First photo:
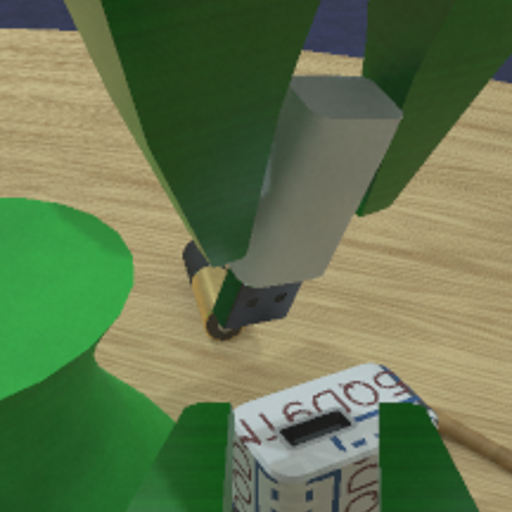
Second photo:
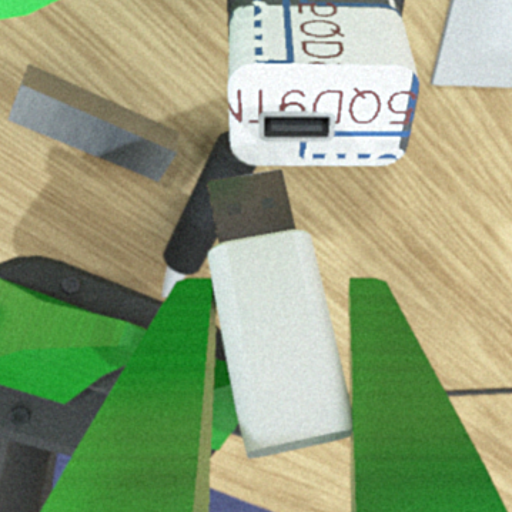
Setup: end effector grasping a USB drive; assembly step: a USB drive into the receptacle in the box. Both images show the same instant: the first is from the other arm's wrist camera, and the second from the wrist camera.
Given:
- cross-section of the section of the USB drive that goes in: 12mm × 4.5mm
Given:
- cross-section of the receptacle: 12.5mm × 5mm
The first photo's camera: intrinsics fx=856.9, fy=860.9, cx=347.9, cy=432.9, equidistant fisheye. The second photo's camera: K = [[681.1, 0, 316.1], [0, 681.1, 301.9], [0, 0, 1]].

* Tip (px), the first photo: (249, 314)
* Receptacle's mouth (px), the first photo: (315, 428)
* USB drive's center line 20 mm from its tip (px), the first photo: (289, 222)
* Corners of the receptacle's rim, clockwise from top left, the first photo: (278, 430), (338, 409), (353, 425), (292, 447)
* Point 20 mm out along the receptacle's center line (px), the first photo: (320, 334)
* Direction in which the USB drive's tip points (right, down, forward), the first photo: [-0.37, 0.58, 0.73]
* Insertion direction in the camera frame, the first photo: [-0.06, 0.75, 0.65]
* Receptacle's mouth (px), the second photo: (296, 126)
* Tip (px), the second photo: (245, 181)
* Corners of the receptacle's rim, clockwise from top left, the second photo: (263, 115), (330, 116), (328, 137), (263, 137)
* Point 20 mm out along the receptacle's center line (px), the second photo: (302, 200)
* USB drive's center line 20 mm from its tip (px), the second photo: (269, 296)
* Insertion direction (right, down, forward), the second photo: [-0.07, -0.79, 0.61]
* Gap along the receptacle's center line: 22.7 mm
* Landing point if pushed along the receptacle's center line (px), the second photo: (245, 95)
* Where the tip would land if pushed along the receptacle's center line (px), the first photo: (249, 422)

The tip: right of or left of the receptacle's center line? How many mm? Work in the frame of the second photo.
Left, 9.3 mm

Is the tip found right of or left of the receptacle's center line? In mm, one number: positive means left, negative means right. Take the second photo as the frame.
9.3

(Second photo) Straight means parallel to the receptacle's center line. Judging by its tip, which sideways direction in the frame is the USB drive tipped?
Left

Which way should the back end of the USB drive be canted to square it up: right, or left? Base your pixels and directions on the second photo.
It should be canted left.

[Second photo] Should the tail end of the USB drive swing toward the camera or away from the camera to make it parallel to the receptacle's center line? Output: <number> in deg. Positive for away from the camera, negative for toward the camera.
-19

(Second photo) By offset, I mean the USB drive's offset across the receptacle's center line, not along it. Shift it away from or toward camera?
Away

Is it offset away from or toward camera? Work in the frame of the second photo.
Toward

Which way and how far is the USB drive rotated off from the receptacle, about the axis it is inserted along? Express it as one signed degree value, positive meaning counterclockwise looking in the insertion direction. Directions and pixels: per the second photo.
+3°

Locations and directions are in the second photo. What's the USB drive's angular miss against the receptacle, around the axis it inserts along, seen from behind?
3 degrees counterclockwise

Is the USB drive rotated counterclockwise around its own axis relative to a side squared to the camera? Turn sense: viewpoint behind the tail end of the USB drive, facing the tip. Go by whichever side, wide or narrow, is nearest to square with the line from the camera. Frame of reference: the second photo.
No
